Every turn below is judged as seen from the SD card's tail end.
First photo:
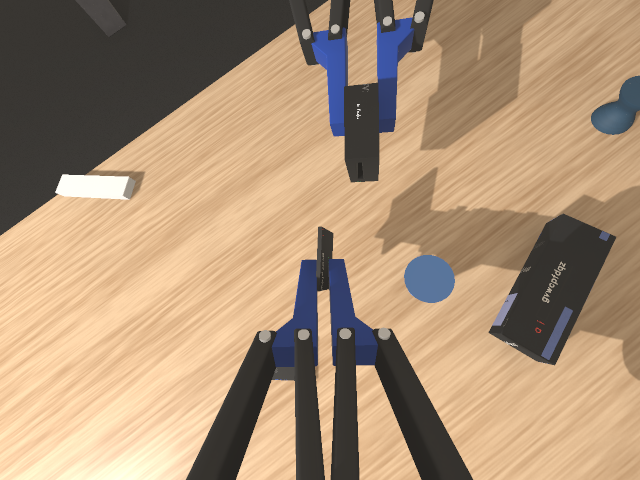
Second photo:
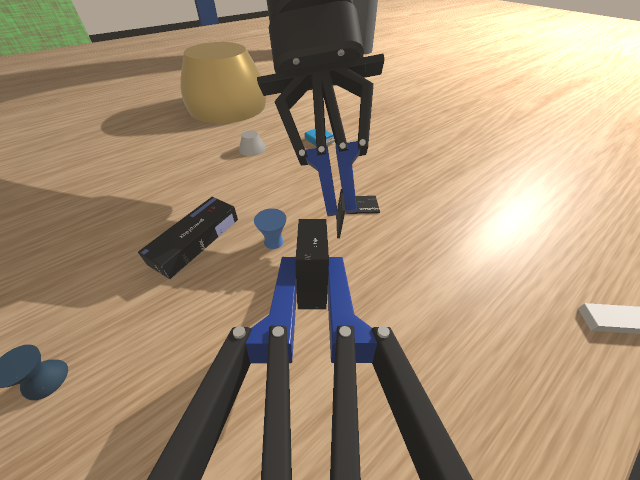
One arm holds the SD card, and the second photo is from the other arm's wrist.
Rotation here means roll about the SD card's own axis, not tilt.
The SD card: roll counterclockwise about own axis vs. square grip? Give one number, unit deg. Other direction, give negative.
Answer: +16

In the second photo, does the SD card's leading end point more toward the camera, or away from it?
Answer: Toward

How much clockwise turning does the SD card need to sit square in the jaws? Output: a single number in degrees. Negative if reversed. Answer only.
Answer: +16
